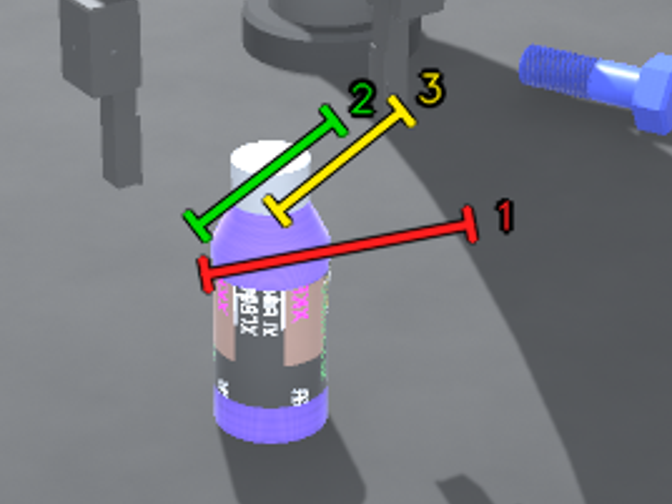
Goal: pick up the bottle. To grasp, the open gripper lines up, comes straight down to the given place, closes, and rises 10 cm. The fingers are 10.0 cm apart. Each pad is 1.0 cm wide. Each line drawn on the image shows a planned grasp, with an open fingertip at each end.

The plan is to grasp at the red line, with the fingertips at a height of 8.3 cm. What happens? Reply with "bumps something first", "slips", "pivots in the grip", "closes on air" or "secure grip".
closes on air
